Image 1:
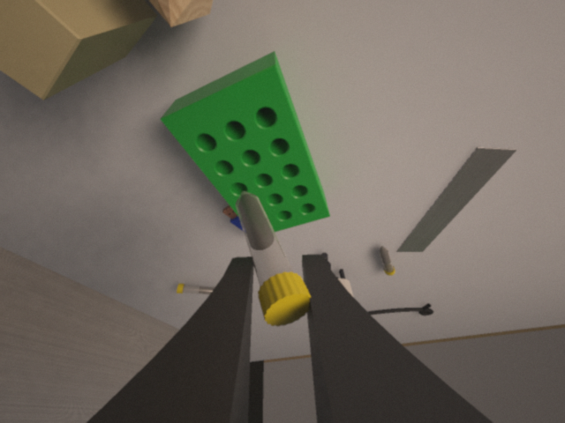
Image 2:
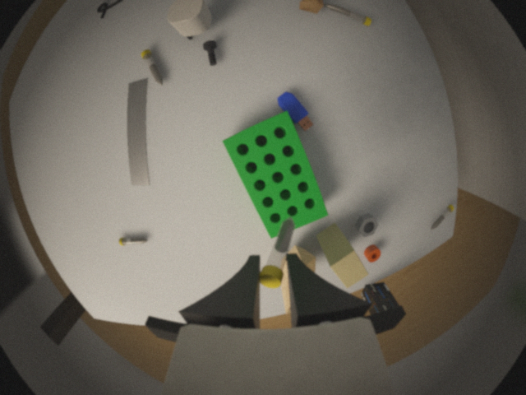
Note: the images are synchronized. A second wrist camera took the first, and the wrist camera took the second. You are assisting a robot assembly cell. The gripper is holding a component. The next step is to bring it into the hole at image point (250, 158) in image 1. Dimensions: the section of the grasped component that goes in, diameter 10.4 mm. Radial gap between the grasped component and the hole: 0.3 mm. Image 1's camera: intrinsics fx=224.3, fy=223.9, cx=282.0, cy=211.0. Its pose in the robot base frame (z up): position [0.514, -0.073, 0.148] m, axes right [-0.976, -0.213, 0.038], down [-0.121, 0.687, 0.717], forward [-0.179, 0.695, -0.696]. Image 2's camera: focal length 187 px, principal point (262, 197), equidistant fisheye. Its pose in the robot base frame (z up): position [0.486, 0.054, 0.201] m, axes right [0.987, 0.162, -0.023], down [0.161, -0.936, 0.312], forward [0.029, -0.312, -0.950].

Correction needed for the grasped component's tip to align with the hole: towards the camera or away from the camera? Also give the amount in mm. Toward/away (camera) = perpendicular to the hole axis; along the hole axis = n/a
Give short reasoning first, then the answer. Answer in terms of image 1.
Image 1: leading end at (243, 193), hole at (250, 158)
Image 2: leading end at (290, 218), hole at (285, 194)
Let g be the gap along the axis, d the offset away from image 1's camera, and s the offset to the right in image 1
s ≈ -1.4 mm
In image 1 it looks 16.4 mm out along the axis: 0.54 g + 0.84 d + 0.01 s = 16.4
In image 2 it looks 18.7 mm out along the axis: 0.31 g - 0.84 d - 0.43 s = 18.7
Solving: g = 40.6 mm, d = -6.6 mm
=> Away, 6.6 mm
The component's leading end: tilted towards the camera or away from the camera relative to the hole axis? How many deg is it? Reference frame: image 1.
Away, 14 deg
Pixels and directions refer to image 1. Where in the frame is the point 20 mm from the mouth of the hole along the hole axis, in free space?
(248, 178)
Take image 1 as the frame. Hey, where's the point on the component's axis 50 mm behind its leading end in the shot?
(275, 276)
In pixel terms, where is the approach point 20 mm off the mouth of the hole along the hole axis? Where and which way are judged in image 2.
(287, 201)
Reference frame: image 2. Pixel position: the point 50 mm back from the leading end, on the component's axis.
(274, 266)
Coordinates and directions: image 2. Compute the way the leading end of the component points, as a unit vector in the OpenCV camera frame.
[0.30, -0.48, 0.83]
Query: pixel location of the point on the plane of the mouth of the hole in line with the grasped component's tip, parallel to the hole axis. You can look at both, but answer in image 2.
(285, 201)
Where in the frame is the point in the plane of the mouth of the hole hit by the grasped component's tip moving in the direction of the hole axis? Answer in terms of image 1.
(249, 148)
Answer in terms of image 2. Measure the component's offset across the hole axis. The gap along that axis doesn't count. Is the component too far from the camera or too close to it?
Too far from the camera, by 6.4 mm.
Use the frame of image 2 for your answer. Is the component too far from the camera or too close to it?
Too far from the camera, by 6.4 mm.
